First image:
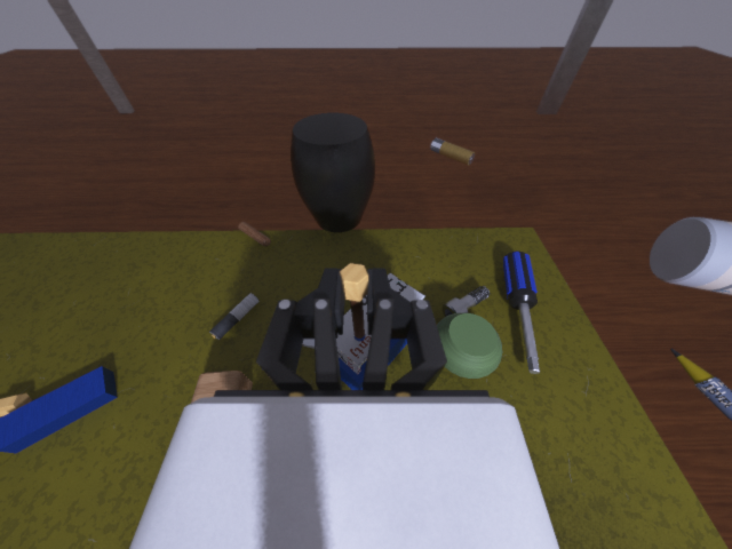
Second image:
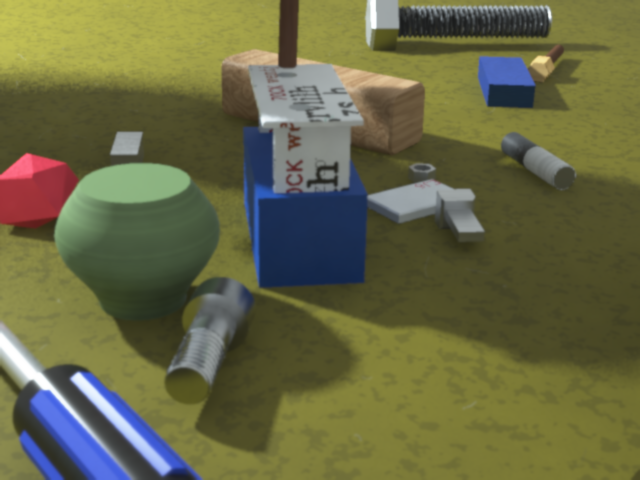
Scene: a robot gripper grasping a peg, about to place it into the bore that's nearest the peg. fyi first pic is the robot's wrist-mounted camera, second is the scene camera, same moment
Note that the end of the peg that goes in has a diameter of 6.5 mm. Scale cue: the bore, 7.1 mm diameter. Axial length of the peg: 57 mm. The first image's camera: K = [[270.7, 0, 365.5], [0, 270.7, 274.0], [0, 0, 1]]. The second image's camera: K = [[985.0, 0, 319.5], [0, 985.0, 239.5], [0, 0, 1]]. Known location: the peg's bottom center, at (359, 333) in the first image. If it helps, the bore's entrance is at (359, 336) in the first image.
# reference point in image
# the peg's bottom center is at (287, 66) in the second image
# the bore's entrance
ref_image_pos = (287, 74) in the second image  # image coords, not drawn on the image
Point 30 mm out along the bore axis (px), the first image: (358, 310)
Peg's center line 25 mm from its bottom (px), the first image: (357, 311)
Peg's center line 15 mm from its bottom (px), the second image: (288, 22)
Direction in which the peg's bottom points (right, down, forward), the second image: [-0.05, 0.91, 0.41]
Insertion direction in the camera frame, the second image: [-0.02, 0.91, 0.42]
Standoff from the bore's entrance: 3 mm
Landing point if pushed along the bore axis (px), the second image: (287, 74)
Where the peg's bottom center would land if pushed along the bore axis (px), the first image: (359, 336)
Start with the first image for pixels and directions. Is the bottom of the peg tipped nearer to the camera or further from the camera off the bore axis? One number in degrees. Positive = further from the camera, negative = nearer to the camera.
-1.1
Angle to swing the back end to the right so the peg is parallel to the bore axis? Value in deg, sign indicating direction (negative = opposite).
1.4
